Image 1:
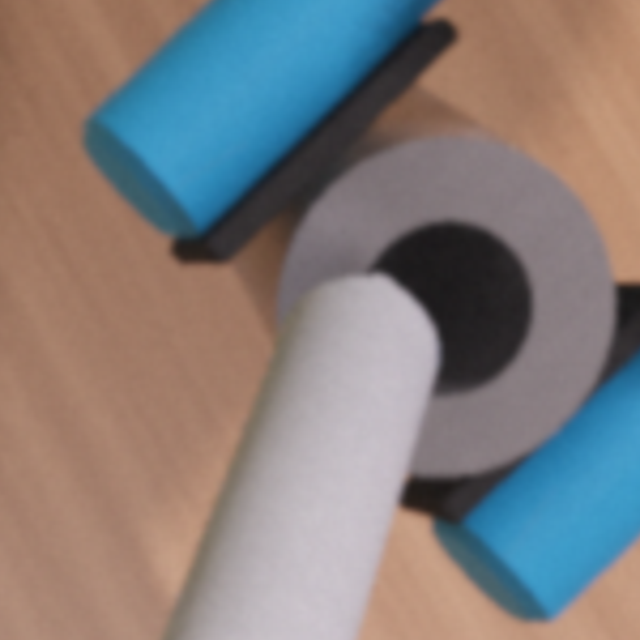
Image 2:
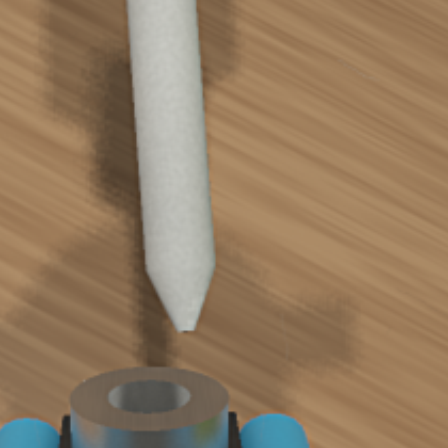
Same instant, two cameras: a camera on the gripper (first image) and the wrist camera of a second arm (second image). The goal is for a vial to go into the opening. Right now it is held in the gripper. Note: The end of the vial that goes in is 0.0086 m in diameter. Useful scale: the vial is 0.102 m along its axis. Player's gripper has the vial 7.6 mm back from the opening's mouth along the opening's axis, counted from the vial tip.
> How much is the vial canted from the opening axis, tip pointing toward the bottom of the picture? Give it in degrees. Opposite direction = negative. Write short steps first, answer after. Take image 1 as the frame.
Tip at [377, 293]
30 mm back along its center line: [292, 542]
If it were straight, that would be at [442, 376]
The difference has a component of 174.1 px toward the bottom of the picture
At about 20.54 px/mm, that's 174.1 / 20.54 = 8.5 mm
Its tail end leans asin(8.5 / 30) = 16° that way, so its tip points toward the top of the picture
Answer: -16
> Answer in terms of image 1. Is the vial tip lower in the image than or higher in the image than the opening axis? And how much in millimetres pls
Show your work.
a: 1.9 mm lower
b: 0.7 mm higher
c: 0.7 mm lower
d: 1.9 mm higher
Tip at [377, 293], opening at [446, 309]
Gap along the axis ≈ 7.6 mm
Pushed straight in, it lands at [364, 276]
Its miss has a component of 32.4 px toward the top of the picture
Scale that way ≈ 17.35 px/mm
Offset = 32.4 / 17.35 = 1.9 mm
Answer: d
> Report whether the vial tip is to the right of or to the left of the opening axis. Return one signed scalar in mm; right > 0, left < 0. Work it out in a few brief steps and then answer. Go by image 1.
Tip at [377, 293], opening at [446, 309]
Gap along the axis ≈ 7.6 mm
Pushed straight in, it lands at [364, 276]
Its miss has a component of 82.8 px left
Scale that way ≈ 17.23 px/mm
Offset = 82.8 / 17.23 = 4.8 mm
Answer: -4.8
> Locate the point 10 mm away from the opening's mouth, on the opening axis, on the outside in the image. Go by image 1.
[468, 333]
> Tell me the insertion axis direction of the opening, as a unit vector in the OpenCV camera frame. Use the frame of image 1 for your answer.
[0.00, -0.30, 0.96]
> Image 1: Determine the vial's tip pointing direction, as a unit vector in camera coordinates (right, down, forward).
[0.23, -0.55, 0.81]
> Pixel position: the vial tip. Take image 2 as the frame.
[185, 331]
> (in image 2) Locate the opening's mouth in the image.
[149, 396]
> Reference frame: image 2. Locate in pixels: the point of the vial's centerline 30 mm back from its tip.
[167, 90]
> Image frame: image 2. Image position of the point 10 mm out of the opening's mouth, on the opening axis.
[147, 319]
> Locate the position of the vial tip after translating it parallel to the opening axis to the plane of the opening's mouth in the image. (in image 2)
[185, 388]
